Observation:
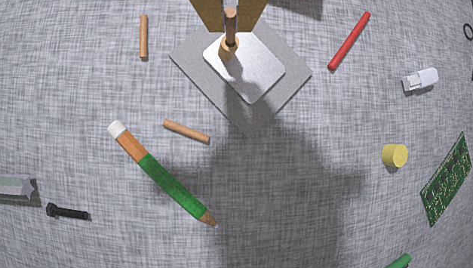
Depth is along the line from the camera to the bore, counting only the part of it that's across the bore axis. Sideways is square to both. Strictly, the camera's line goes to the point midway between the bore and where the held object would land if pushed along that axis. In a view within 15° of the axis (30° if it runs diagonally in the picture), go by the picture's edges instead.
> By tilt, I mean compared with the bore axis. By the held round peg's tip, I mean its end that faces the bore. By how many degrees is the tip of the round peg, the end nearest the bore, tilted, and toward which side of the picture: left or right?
9° to the right
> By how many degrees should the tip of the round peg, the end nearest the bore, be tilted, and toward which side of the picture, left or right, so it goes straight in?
9° to the left
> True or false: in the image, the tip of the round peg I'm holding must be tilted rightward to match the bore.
False
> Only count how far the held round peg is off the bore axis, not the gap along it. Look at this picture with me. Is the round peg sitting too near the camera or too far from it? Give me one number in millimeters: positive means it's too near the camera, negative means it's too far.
-1 mm
